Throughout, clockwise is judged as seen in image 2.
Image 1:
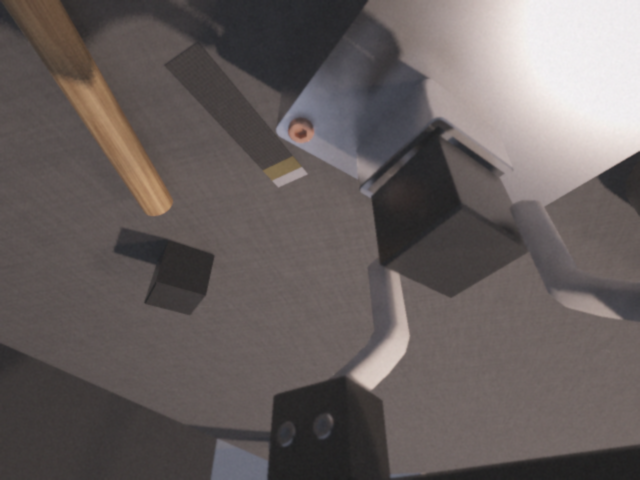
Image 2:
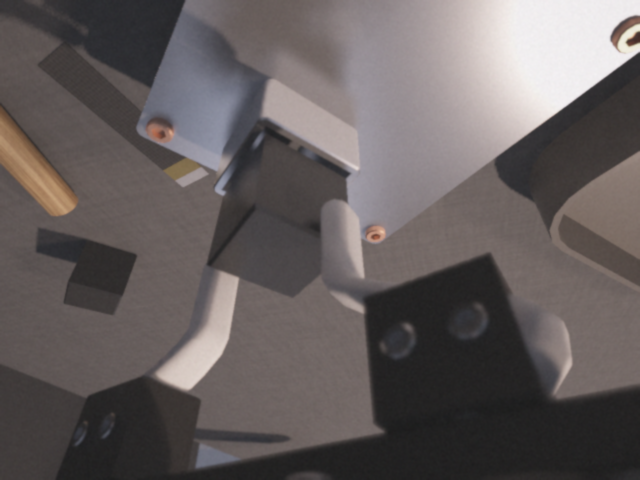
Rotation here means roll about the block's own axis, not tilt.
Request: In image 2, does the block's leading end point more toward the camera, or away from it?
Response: Away

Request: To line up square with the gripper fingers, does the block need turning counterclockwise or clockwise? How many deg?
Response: 21° clockwise
